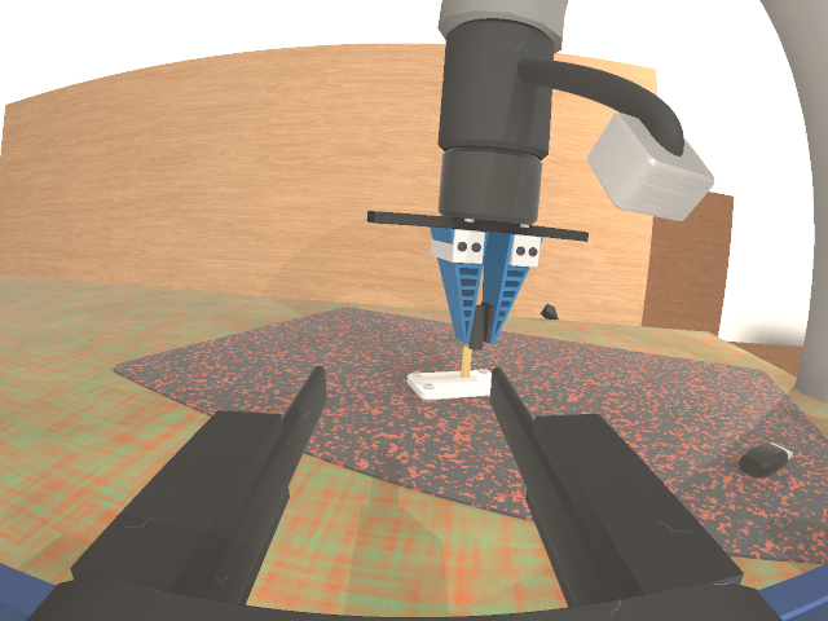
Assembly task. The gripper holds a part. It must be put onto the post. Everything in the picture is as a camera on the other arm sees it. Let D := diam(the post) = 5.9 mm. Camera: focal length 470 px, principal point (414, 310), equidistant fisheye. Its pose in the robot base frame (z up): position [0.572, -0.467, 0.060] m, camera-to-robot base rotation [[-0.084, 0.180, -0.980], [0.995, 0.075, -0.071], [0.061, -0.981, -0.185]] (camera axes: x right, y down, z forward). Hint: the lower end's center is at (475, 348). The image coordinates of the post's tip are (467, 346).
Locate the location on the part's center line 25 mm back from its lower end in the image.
(477, 305)
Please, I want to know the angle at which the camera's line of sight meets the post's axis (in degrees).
75.4°
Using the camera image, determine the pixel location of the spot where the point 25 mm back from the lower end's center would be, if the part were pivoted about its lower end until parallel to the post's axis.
(479, 306)
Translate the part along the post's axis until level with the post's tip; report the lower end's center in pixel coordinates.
(475, 350)
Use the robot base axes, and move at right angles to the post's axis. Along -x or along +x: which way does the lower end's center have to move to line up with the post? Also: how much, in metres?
Hard to tell from this view: somewhere between 0.013 m -x and 0.000 m. I'd look again from closer, or from another side.
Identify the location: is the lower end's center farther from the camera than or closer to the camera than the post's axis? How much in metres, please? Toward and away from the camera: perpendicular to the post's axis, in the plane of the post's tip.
Unclear from this view: somewhere between 0.015 m closer and 0.002 m closer. A closer look or another angle would help.
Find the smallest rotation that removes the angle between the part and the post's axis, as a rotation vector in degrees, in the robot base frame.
[-2, 2, 0]
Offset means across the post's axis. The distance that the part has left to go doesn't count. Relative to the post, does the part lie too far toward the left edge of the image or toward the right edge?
It lies too far toward the right edge.
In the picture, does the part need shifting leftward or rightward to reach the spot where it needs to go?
It needs shifting leftward.
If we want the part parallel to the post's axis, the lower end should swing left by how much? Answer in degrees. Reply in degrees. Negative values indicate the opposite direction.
+2.5
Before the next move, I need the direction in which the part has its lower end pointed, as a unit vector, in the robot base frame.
[0.04, 0.04, -1.00]
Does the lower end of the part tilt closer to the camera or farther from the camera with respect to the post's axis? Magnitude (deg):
Closer, 2.1°
